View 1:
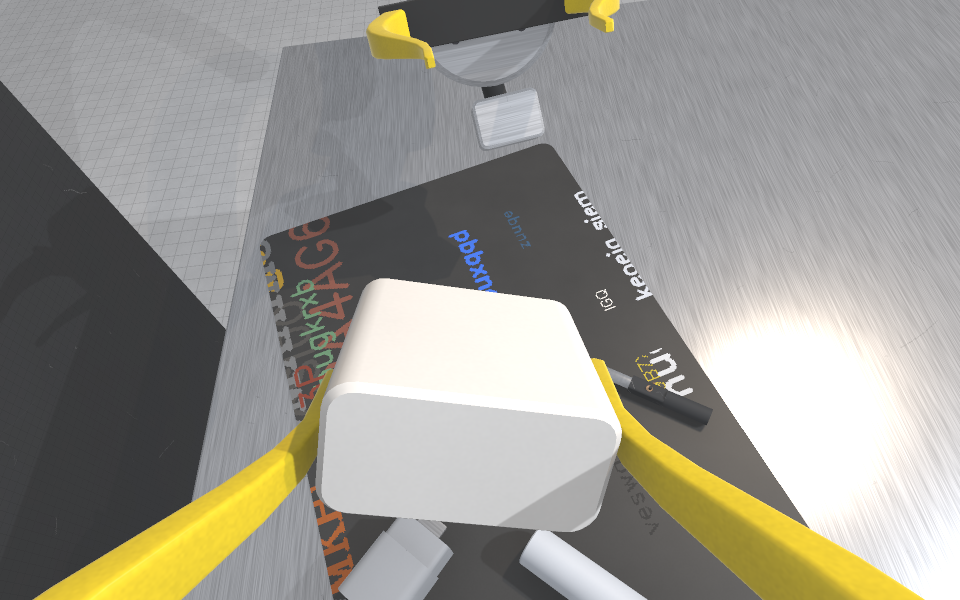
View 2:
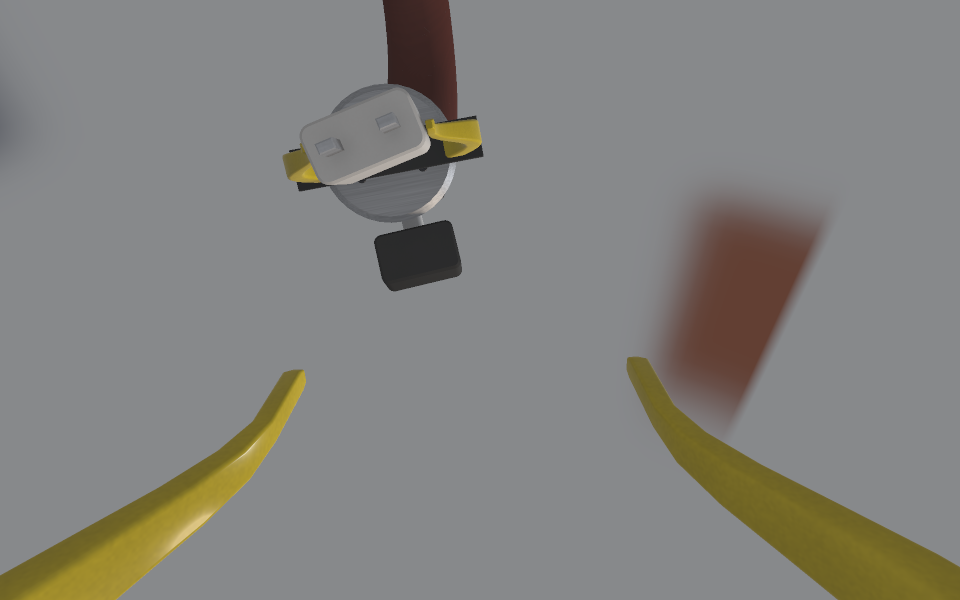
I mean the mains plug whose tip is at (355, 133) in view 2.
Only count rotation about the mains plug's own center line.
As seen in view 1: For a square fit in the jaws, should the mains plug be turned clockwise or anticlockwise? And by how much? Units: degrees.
11° anticlockwise

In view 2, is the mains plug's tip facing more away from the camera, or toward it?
Toward
